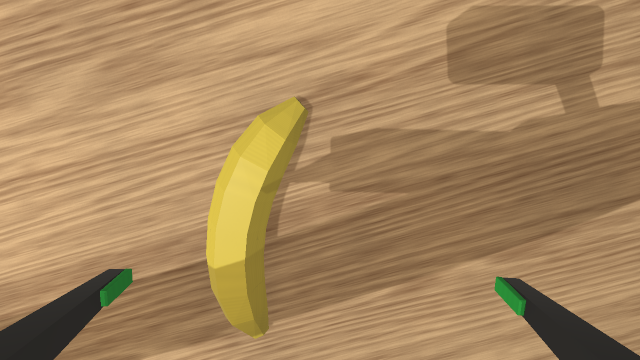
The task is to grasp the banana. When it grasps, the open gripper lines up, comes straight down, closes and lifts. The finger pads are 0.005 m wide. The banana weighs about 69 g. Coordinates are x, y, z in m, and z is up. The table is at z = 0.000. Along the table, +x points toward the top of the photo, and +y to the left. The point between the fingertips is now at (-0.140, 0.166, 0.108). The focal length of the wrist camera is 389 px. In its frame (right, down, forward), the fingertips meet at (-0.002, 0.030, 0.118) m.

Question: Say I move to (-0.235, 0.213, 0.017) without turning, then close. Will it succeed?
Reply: No

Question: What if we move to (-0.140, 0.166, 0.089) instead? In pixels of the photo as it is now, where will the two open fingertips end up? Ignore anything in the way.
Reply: (158, 250) and (470, 257)
